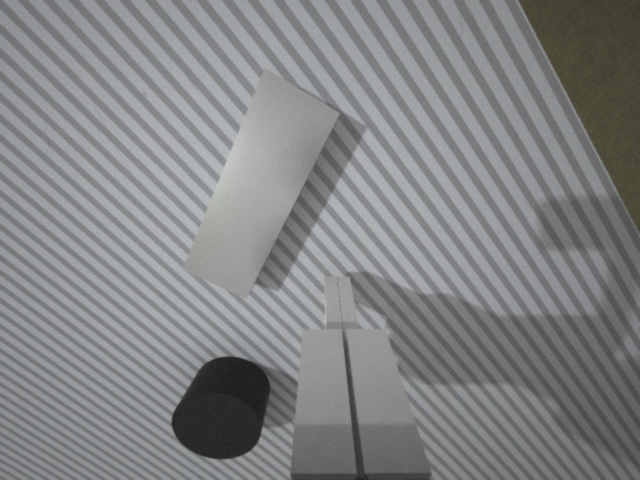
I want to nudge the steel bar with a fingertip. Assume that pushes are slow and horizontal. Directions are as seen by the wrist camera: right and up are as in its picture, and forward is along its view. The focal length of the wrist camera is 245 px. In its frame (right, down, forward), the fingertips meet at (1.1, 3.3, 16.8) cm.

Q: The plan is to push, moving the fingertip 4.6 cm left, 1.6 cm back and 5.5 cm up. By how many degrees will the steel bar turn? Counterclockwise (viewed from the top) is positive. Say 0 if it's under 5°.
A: 0

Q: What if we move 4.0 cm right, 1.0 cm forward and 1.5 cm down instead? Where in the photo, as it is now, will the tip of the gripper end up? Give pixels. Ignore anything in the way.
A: (390, 305)

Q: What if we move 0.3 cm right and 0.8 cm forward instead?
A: (339, 286)
